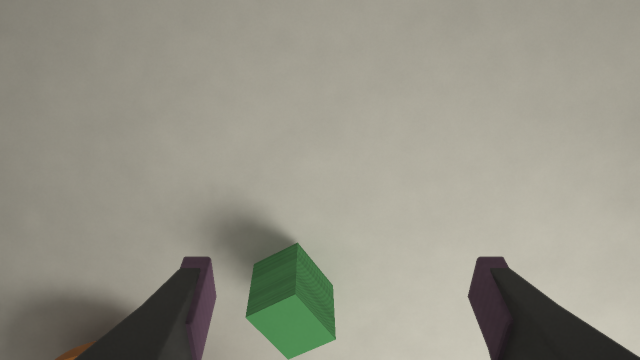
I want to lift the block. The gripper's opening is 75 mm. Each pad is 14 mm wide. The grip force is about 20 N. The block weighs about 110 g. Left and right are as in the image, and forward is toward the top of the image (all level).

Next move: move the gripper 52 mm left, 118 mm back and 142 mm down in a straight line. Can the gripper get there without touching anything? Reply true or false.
true
